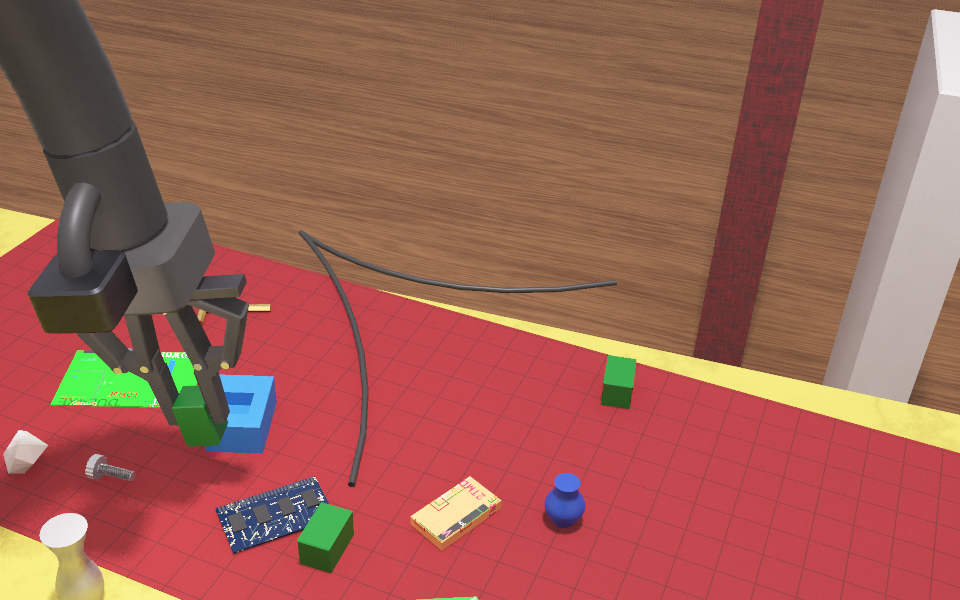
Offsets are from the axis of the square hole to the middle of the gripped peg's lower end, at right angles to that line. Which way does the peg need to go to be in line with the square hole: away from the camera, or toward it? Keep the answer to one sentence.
It needs to go away from the camera.

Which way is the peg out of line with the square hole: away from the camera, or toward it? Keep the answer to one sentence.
It is out of line toward the camera.

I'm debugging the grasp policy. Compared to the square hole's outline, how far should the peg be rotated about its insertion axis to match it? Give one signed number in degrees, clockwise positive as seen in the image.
-4°

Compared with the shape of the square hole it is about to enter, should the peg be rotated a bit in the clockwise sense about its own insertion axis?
No

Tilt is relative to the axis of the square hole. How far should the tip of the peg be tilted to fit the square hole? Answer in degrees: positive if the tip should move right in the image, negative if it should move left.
-9°

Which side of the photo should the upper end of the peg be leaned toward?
The right.

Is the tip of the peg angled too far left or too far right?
Too far right

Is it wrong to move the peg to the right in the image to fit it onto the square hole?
No

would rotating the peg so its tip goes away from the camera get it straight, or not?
yes

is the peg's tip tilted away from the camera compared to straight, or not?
no

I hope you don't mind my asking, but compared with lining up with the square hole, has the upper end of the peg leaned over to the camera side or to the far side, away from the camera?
Far side
